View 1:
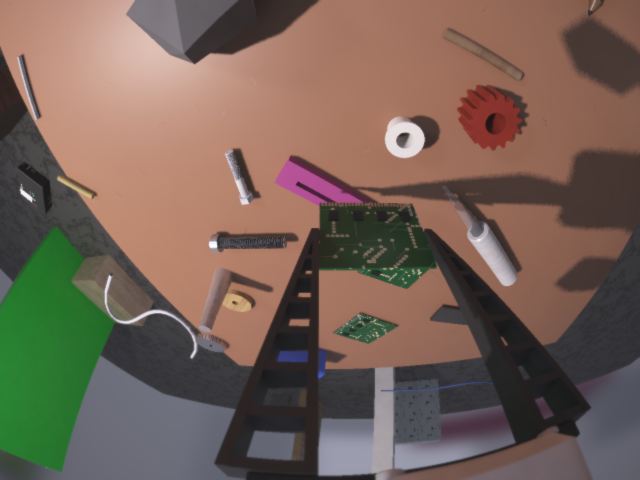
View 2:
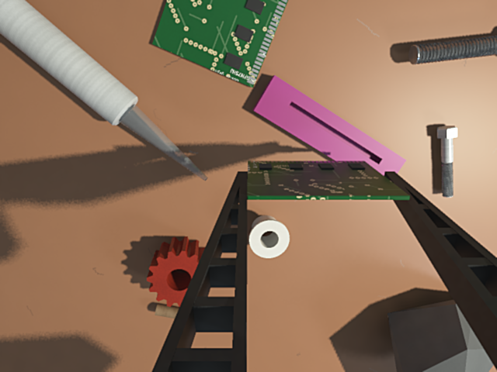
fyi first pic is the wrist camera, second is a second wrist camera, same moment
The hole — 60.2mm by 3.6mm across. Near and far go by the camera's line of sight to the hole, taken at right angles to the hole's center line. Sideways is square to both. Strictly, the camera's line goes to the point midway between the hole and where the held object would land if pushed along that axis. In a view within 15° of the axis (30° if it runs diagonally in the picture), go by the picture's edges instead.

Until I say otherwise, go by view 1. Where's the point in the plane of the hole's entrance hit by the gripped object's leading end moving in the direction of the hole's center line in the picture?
[366, 191]
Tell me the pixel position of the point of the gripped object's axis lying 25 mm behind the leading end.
[372, 229]
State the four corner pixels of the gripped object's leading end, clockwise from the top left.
[320, 202], [410, 203], [410, 205], [320, 204]
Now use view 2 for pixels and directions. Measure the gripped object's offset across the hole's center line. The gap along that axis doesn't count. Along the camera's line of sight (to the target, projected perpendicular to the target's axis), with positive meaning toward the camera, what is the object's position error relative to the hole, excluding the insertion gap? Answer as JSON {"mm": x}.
{"mm": 12}
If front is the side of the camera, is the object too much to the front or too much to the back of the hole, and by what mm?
Too much to the front, 12 mm.
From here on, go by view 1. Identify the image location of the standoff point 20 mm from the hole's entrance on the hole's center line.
[333, 223]
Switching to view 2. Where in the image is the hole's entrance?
[336, 134]
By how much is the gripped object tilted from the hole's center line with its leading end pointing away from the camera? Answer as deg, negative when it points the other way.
4
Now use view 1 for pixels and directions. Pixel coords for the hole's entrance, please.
[335, 204]
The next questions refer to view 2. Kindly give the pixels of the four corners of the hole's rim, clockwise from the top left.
[291, 101], [382, 159], [378, 164], [287, 107]
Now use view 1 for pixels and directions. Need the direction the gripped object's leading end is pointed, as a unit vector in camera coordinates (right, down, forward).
[0.00, -0.67, 0.74]
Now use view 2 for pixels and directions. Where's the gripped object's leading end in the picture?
[305, 162]
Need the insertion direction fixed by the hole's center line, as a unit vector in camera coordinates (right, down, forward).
[-0.10, -0.25, 0.96]
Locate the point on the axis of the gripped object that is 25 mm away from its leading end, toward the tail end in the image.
[314, 175]
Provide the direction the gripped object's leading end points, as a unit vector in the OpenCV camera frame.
[0.00, -0.30, 0.95]
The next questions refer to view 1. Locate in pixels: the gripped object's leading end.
[366, 203]
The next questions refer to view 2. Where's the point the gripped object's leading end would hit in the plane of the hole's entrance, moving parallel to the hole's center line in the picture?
[299, 157]
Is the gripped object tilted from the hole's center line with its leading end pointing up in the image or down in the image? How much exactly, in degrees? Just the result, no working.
5° up
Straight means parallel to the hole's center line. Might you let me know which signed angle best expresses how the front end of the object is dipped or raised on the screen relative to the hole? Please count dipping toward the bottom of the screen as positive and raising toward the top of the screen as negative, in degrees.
-5°
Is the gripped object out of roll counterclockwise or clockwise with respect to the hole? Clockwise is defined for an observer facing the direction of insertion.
Counterclockwise
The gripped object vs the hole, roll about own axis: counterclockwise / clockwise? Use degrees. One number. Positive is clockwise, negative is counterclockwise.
-31
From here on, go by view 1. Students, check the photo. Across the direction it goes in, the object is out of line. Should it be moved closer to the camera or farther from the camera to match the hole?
Farther
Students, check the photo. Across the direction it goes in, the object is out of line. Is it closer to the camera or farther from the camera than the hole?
Closer
